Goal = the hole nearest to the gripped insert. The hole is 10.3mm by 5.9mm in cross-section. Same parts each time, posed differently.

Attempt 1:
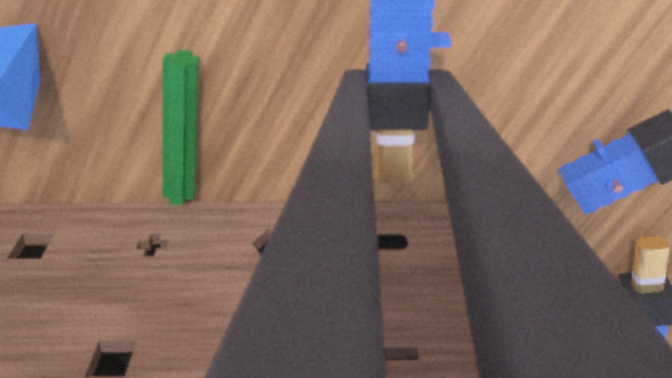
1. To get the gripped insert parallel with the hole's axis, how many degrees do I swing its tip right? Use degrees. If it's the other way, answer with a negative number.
0

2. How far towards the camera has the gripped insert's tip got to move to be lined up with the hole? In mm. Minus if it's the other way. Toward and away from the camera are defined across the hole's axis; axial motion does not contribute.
0.0

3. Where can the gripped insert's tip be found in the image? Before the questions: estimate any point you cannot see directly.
[393, 176]

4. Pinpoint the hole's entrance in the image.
[390, 242]

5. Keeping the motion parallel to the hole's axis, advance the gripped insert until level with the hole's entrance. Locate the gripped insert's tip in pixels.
[390, 242]

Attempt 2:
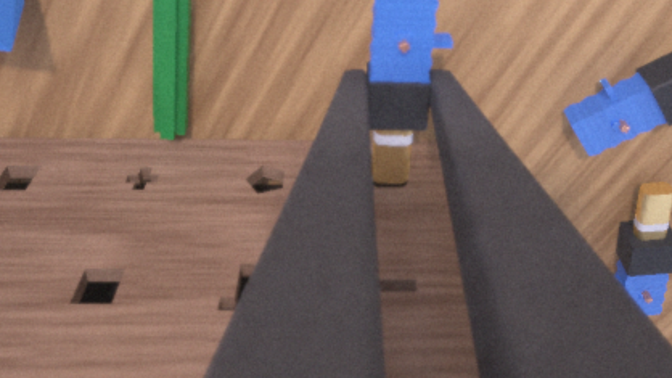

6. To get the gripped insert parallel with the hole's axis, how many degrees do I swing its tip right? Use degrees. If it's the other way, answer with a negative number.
+1

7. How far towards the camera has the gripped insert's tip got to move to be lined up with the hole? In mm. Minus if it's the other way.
-3.0

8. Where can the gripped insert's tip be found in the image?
[389, 176]

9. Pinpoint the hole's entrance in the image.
[388, 179]

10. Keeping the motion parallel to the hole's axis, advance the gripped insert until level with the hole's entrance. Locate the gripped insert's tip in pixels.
[388, 187]

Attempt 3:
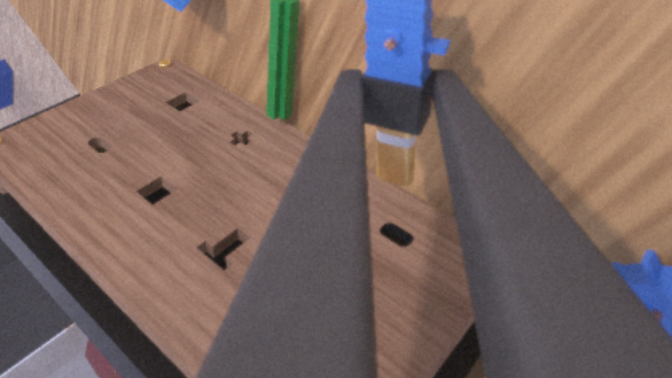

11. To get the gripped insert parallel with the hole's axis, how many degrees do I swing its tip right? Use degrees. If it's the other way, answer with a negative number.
-1

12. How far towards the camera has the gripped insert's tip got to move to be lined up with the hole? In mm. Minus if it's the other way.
-1.3

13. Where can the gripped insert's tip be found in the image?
[395, 177]

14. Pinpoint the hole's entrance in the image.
[396, 234]

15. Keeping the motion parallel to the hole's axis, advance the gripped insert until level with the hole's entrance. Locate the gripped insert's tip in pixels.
[392, 237]

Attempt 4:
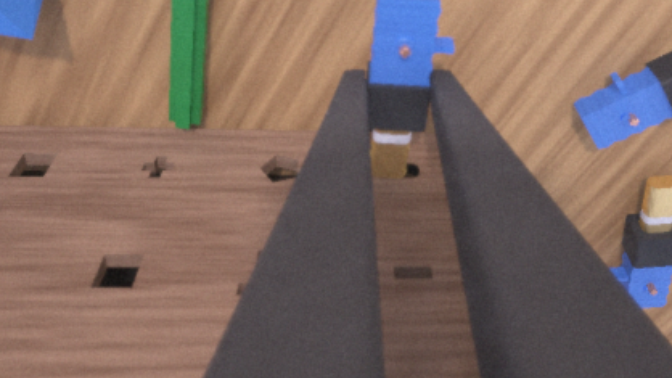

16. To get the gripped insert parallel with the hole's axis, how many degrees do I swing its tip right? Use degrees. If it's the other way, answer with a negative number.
+2

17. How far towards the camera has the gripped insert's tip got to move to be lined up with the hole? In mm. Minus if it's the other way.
-4.2

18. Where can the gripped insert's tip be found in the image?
[387, 171]

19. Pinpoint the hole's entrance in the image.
[401, 170]

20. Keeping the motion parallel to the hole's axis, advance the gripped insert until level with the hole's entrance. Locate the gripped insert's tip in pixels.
[386, 179]
